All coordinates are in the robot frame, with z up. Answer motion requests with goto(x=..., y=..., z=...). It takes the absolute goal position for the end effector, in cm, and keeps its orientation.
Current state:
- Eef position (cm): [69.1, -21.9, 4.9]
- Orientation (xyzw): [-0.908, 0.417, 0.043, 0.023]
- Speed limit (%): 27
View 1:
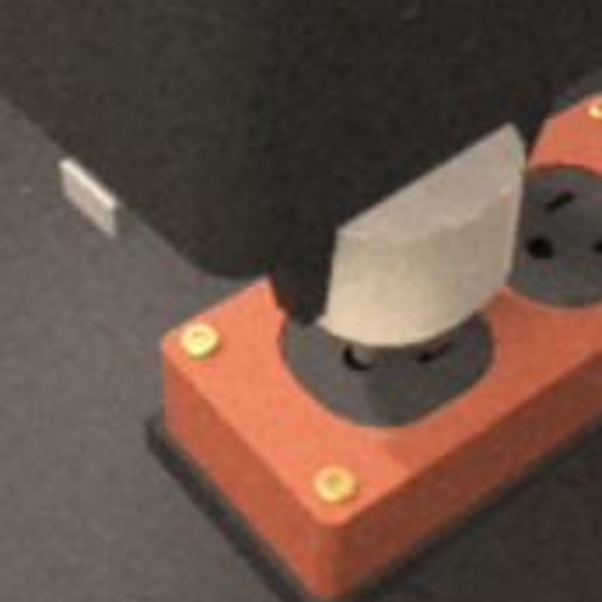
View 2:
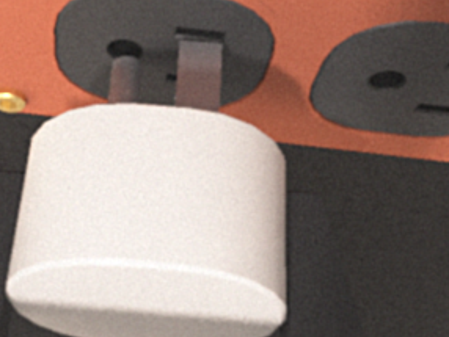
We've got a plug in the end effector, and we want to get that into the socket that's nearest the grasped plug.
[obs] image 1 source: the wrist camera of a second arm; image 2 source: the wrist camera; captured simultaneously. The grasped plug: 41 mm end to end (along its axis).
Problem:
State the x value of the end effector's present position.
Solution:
69.1 cm
